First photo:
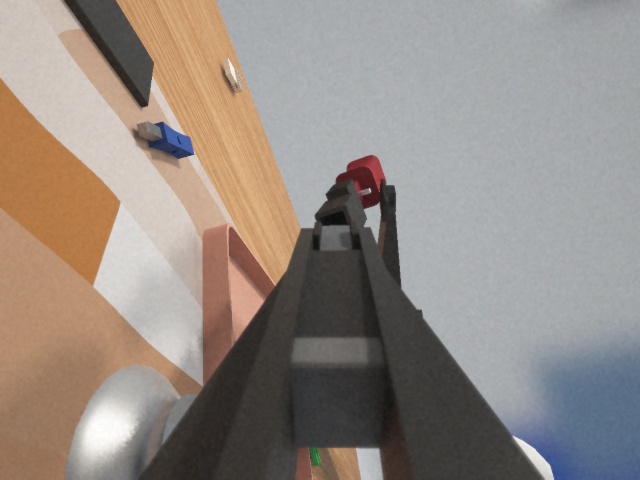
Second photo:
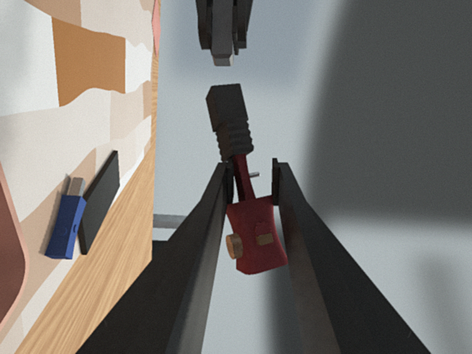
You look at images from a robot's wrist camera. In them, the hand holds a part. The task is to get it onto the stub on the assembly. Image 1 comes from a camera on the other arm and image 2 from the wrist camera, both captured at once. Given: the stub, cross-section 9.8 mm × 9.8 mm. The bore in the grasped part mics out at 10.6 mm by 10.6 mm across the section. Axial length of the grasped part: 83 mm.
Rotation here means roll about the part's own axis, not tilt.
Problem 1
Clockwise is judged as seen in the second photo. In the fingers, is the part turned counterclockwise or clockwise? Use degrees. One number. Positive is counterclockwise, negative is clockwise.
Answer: -21
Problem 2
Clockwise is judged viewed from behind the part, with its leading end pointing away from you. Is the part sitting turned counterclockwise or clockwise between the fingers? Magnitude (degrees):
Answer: clockwise, 21°
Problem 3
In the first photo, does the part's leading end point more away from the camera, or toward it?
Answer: toward
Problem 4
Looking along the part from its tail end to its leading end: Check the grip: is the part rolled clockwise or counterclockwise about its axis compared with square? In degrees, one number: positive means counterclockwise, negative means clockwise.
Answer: -21
